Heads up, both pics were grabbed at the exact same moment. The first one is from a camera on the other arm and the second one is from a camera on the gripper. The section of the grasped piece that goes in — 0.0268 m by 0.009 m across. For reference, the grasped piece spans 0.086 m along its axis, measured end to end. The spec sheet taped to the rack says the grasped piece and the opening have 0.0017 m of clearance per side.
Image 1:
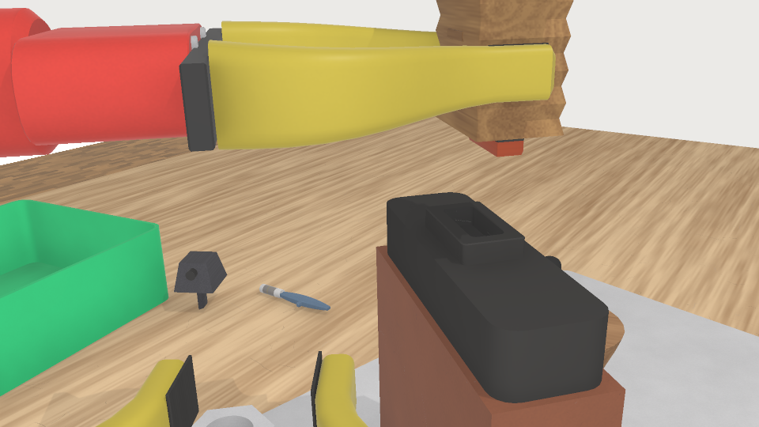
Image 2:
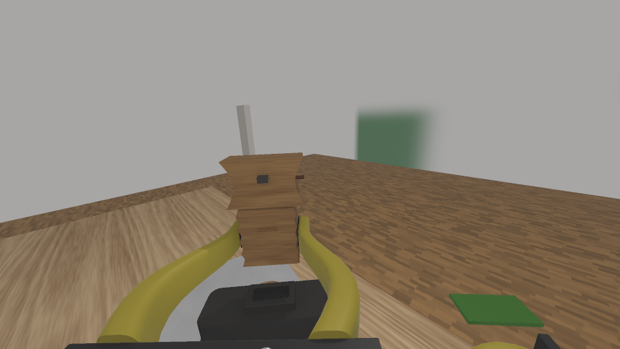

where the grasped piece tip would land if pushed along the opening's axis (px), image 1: [491, 223]
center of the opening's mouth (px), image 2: [271, 292]
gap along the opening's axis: 28 mm
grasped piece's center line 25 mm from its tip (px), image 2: [271, 233]
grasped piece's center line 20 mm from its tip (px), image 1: [496, 87]
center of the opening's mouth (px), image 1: [472, 220]
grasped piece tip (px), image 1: [494, 146]
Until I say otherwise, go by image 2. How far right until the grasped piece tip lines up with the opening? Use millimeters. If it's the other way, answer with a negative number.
-6
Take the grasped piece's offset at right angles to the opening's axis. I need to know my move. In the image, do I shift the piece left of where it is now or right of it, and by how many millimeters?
Left of it, 6 mm
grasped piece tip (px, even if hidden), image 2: [274, 260]
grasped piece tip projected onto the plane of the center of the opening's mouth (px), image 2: [277, 287]
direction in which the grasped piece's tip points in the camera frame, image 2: [0.04, 0.96, 0.28]
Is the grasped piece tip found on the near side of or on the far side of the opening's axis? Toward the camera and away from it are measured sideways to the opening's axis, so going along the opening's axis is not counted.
far side
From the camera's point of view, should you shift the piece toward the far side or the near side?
The near side
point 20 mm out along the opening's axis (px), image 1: [473, 166]
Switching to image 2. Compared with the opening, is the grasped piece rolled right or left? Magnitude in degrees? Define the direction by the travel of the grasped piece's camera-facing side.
2 deg left
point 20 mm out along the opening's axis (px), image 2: [268, 273]
